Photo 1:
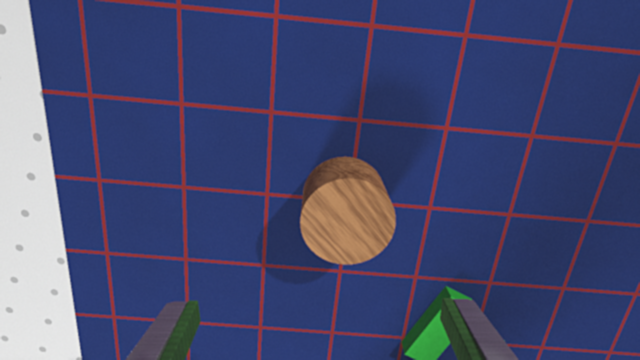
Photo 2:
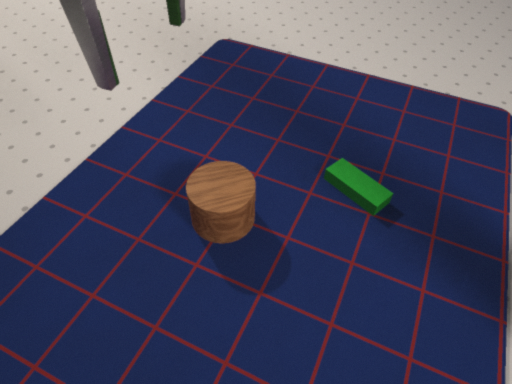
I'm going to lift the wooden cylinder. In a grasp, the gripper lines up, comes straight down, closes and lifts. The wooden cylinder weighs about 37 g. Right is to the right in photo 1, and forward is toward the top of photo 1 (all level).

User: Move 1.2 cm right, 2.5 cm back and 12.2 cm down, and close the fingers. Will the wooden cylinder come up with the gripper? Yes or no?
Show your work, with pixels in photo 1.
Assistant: Open fingertips: [290, 201] and [393, 200]
Their height above the table: 1.2 cm
Way in: clear.
The fingers overlap it by 2.3 cm from their tips.
Width at the pads: 4.6 cm
Once gripped, the pads press on it head-on.
Weight: about 37 g
Center of mass: [345, 208], 0.2 cm horizontally from the middle of where it's gripped
The pads can hold that.
Answer: Yes
